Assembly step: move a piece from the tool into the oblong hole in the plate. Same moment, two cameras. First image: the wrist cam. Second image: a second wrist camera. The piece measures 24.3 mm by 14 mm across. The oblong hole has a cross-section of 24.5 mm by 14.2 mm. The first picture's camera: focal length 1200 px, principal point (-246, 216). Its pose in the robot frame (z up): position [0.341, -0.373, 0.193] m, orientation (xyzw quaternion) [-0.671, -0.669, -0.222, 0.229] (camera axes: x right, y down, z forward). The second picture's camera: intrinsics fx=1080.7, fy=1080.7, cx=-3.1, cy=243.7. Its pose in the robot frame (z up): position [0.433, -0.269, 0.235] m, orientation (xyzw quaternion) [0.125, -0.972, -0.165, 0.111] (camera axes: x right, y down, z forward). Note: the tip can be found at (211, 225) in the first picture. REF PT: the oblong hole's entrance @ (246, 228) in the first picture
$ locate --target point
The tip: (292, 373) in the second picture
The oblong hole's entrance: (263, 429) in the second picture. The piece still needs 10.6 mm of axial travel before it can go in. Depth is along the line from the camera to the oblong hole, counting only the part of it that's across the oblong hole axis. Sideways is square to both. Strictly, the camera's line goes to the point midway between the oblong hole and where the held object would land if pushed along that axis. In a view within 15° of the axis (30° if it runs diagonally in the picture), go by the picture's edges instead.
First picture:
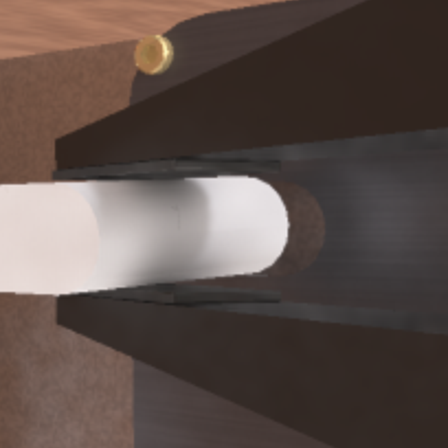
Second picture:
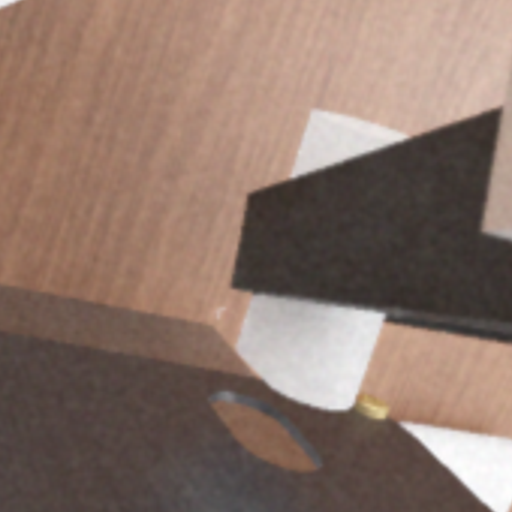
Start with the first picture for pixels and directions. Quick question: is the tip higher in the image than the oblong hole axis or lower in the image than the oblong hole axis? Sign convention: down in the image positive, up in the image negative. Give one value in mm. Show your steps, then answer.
Tip at (211, 225), oblong hole at (246, 228)
Gap along the axis ≈ 10.6 mm
Pushed straight in, it lands at (250, 224)
Its miss has a component of 4.3 px up in the image
Scale that way ≈ 6.56 px/mm
Offset = 4.3 / 6.56 = 0.7 mm
Answer: -0.7

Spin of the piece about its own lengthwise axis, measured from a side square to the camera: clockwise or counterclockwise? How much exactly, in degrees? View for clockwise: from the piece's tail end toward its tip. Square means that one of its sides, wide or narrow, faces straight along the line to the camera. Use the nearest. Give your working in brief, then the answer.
Across its tip, its midline runs from (209, 177) to (212, 272)
Square to the camera, that would run from (207, 177) to (215, 272)
So it's rolled about 3° clockwise
Answer: 3° clockwise

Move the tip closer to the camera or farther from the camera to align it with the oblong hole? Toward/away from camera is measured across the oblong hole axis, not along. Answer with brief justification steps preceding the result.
The first picture: tip at (211, 225), oblong hole at (246, 228)
The second picture: tip at (292, 373), oblong hole at (263, 429)
Let g be the gap along the axis, d the offset away from the first picture's camera, and s the offset downward in the first picture
s ≈ -0.6 mm
In the first picture it looks 4.8 mm out along the axis: 0.51 g + 0.86 d = 4.8
In the second picture it looks 9.7 mm out along the axis: 0.93 g + 0.31 d - 0.21 s = 9.7
Solving: g = 10.5 mm, d = -0.7 mm
Answer: Farther

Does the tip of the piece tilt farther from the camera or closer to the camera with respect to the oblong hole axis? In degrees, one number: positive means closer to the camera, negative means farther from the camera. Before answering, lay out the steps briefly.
If it were straight, the piece would be seen about 32° from end-on
It's seen about 34° from end-on
Its tail end leans 34 - 32 = 2° farther from the camera, so its tip points closer to the camera
Answer: 2

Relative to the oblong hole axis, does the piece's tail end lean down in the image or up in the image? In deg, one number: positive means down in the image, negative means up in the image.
1
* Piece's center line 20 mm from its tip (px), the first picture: (123, 231)
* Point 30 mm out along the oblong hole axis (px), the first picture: (126, 232)
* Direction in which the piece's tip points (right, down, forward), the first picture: [0.82, -0.04, 0.57]
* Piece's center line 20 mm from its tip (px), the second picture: (332, 255)
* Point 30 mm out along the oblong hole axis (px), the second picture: (330, 259)
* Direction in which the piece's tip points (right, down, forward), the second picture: [-0.23, 0.94, 0.27]
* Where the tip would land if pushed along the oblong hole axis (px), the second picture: (269, 432)
